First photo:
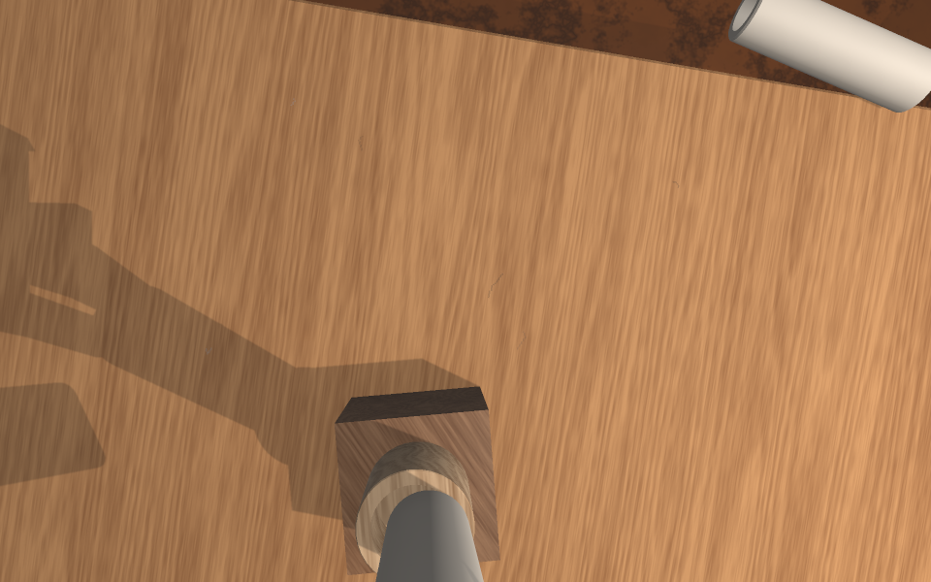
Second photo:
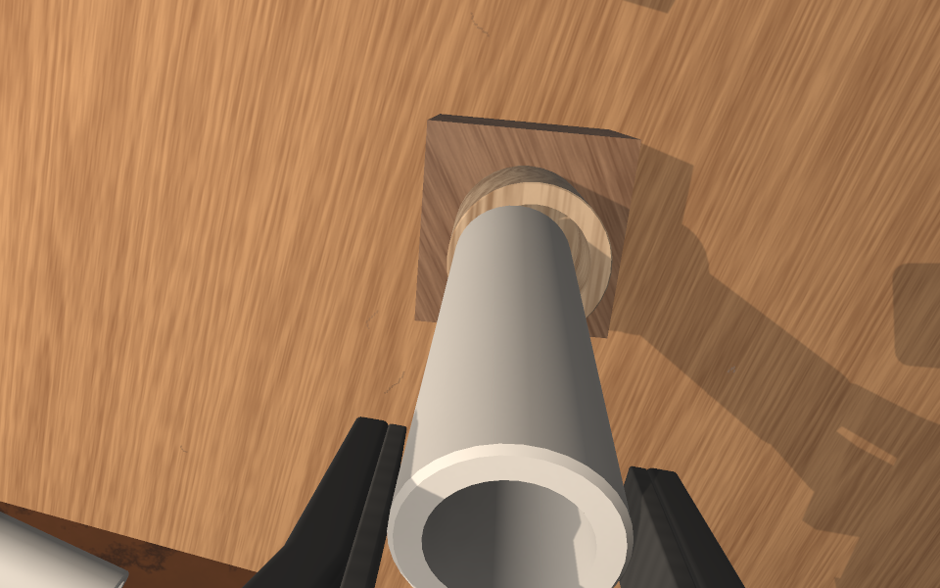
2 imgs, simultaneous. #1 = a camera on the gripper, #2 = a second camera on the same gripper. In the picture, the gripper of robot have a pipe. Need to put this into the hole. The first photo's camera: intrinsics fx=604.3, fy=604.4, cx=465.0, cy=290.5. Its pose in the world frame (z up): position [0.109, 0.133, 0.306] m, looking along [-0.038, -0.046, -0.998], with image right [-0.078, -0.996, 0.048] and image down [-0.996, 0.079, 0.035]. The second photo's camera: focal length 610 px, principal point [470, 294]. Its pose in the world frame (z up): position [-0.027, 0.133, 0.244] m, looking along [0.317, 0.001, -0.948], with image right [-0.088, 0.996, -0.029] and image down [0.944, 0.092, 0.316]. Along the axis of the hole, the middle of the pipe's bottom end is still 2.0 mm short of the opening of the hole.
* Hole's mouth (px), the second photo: [529, 265]
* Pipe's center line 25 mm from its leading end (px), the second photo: [511, 304]
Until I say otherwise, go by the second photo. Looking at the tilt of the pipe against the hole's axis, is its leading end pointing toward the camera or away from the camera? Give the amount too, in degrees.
6 degrees toward
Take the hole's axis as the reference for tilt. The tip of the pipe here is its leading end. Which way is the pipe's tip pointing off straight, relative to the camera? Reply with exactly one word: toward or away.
toward
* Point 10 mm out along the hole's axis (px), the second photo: [531, 276]
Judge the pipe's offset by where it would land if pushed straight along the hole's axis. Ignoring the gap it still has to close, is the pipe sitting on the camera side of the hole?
Yes
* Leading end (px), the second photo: [512, 261]
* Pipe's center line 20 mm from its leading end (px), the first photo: [428, 551]
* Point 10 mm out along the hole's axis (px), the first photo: [414, 541]
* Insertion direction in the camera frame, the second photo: [0.03, -0.32, 0.95]
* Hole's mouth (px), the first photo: [415, 528]
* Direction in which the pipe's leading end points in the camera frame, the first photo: [-0.07, 0.09, 0.99]
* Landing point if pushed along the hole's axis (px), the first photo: [428, 530]
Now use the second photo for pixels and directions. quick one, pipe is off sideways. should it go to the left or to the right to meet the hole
to the right
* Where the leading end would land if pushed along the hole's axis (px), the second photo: [512, 259]
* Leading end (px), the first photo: [428, 533]
